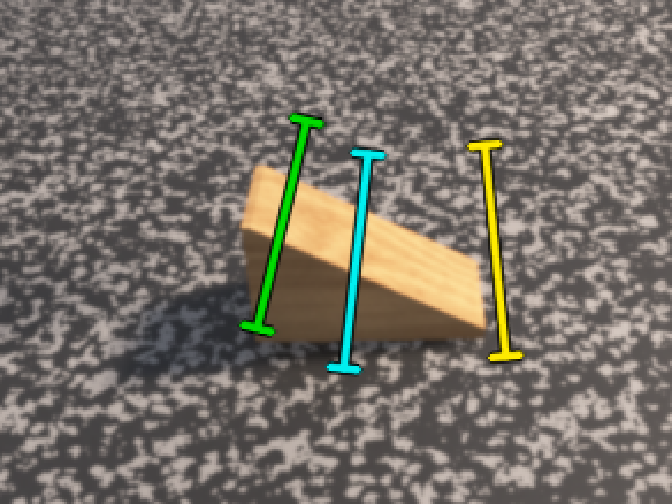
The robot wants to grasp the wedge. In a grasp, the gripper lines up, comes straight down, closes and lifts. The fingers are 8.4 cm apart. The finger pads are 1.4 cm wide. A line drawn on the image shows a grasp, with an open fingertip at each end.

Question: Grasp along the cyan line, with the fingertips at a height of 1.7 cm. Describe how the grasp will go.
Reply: It's held firmly, and lifts cleanly.
